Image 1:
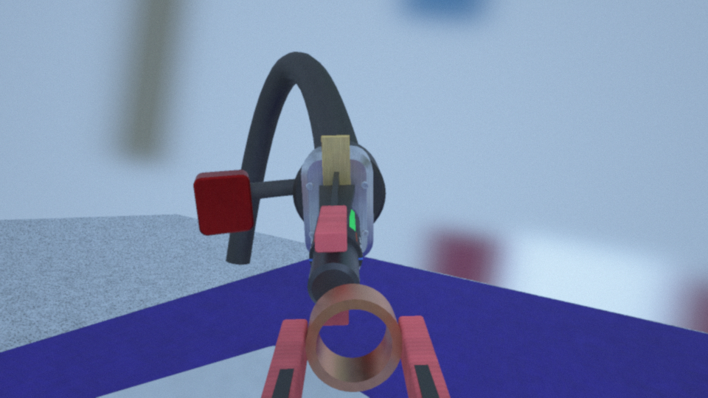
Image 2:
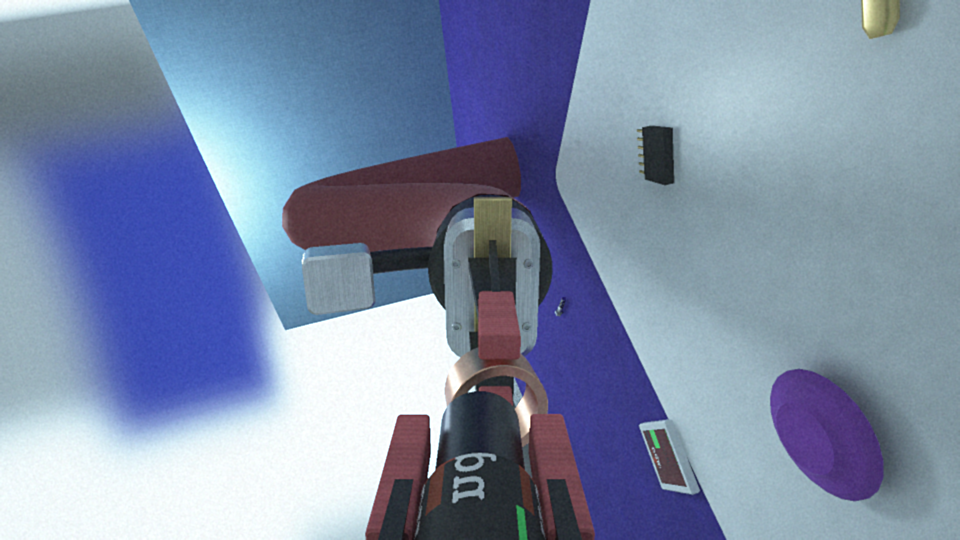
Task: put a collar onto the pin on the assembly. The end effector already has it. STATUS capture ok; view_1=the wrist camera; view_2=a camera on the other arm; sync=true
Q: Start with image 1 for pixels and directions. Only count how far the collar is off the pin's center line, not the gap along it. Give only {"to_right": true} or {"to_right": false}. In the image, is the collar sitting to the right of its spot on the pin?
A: {"to_right": true}

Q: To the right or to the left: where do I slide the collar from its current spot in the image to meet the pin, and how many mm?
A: To the left, 7.5 mm

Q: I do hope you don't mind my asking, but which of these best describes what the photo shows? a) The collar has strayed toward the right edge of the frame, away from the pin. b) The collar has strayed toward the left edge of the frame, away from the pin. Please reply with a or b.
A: a

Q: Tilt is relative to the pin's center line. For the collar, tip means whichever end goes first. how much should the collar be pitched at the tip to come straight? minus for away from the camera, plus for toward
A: +10°

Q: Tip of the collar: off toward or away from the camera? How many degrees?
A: Away, 10°

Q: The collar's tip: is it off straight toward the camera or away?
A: Away, by 10°.

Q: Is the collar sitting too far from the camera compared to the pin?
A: Yes

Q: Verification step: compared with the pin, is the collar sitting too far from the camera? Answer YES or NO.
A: YES

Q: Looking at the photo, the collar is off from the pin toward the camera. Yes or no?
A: No
